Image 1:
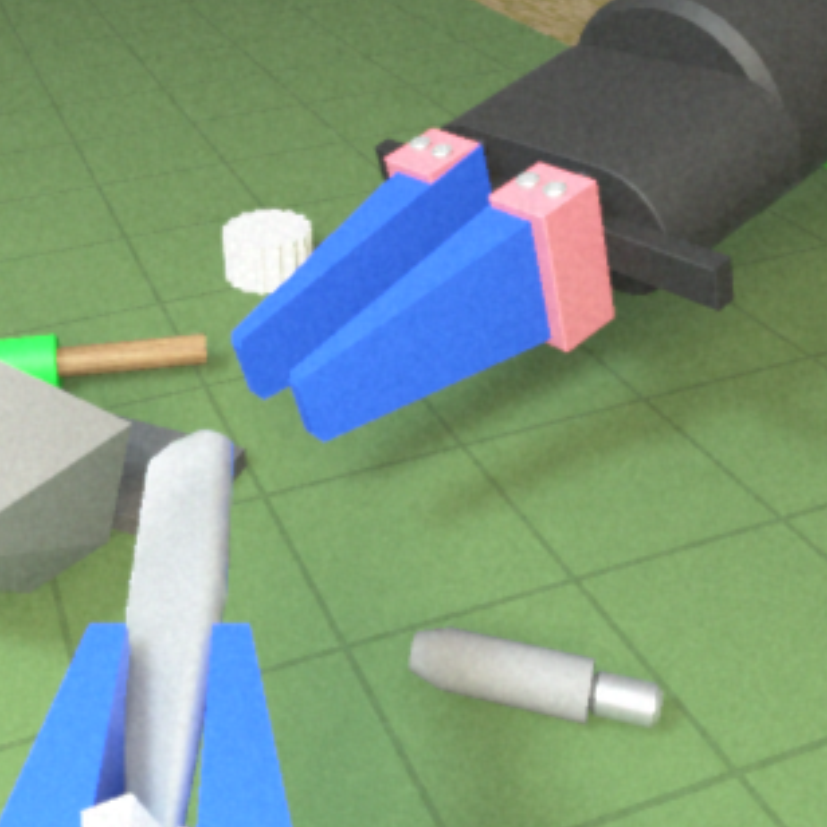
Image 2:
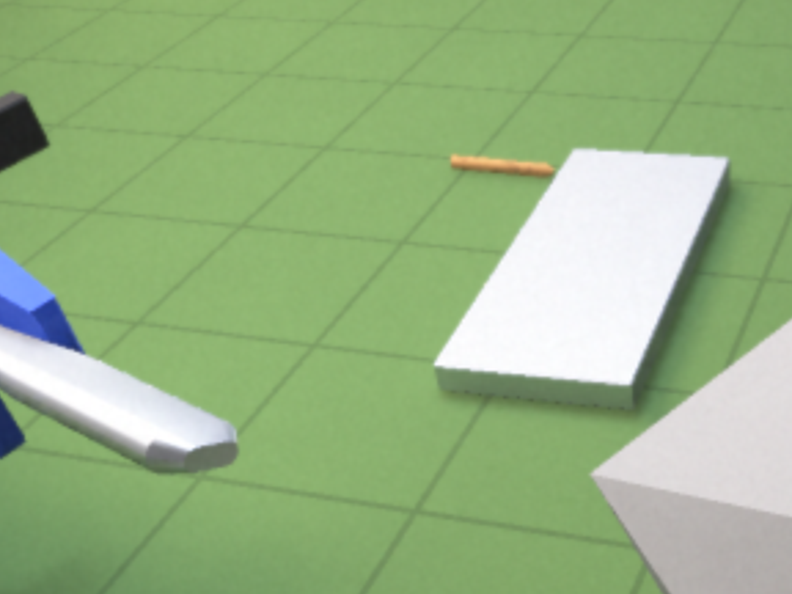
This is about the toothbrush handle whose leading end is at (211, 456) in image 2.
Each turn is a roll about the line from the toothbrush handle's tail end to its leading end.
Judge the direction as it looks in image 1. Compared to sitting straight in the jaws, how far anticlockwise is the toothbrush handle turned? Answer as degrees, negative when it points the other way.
+28

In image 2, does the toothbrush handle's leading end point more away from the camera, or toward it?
toward
